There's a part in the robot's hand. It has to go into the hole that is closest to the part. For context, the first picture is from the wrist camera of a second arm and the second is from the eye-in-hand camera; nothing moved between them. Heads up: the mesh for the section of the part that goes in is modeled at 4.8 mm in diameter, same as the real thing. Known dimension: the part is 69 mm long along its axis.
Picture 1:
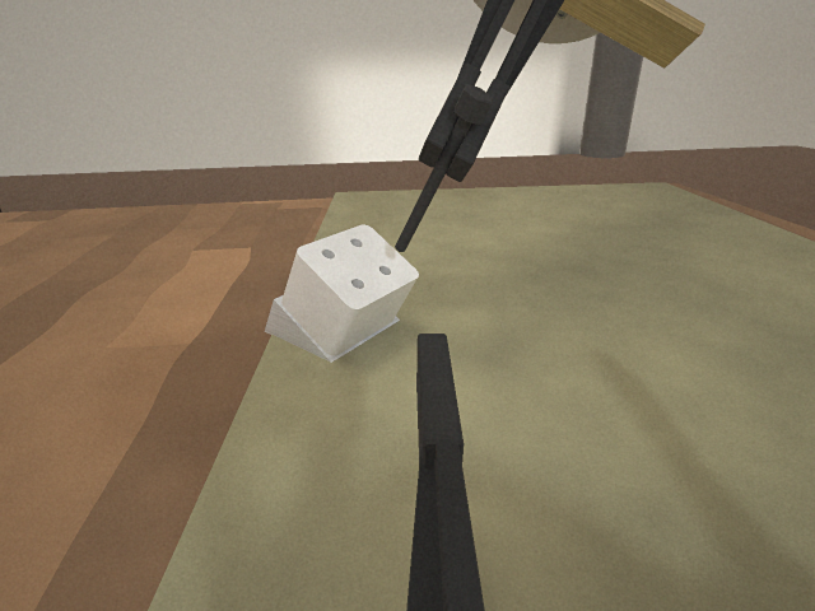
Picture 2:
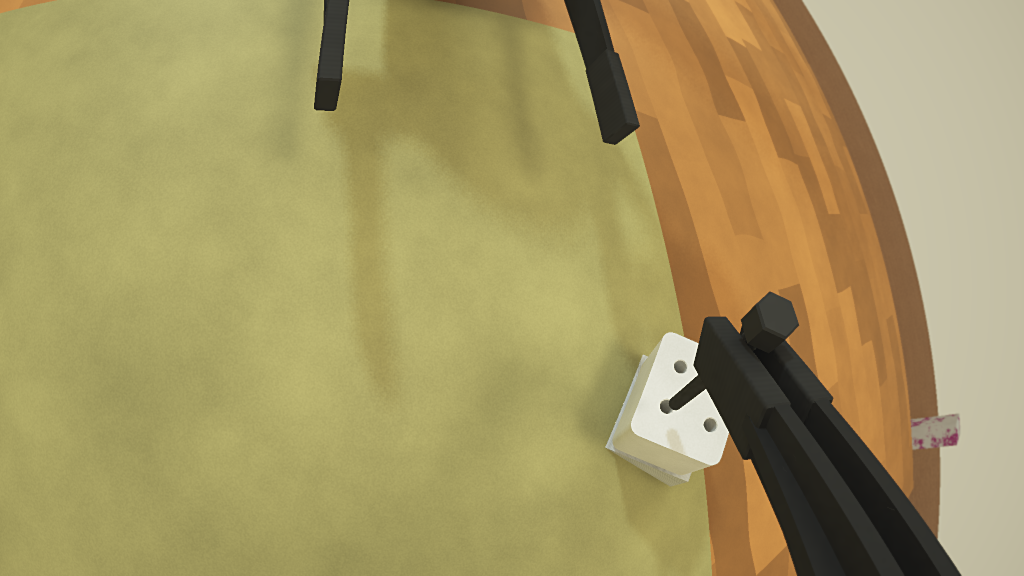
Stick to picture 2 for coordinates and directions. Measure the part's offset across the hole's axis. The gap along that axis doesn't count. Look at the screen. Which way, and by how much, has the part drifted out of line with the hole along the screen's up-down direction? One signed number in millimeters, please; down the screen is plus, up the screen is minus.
+2.1 mm

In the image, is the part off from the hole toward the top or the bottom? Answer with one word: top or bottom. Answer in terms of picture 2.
bottom

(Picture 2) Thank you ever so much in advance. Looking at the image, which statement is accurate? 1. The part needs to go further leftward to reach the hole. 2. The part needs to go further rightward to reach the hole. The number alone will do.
2
